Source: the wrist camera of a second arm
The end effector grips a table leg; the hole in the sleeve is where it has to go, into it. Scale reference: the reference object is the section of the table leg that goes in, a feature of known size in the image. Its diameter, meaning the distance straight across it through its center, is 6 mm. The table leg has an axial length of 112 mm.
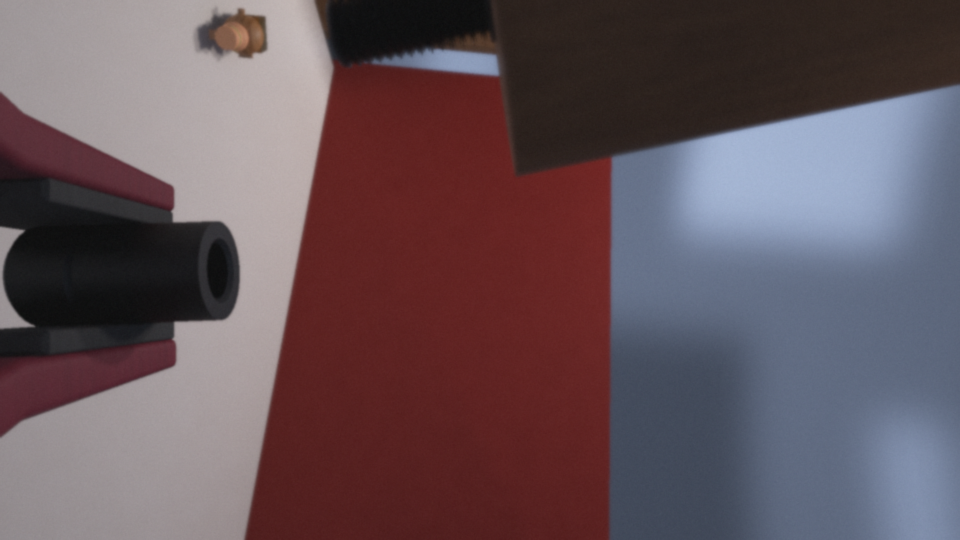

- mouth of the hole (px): x=220, y=270
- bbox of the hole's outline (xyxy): [208, 242, 232, 298]
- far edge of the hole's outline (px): x=231, y=266
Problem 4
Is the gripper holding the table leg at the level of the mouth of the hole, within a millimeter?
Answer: no
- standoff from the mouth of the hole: 21.4 mm
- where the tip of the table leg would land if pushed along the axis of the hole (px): x=94, y=41
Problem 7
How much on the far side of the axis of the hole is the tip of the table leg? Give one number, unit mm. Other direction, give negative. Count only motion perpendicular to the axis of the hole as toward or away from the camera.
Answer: -21.4
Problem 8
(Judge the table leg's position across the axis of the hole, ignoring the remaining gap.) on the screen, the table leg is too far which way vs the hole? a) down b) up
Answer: b
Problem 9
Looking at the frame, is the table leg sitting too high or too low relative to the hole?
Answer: Too high
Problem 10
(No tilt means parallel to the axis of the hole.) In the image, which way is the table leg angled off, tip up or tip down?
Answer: Tip down
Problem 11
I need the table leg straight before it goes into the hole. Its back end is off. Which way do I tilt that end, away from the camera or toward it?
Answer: Away from the camera.
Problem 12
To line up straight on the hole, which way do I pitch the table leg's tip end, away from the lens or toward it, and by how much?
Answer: Toward the lens, 3.6°
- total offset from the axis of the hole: 32.5 mm
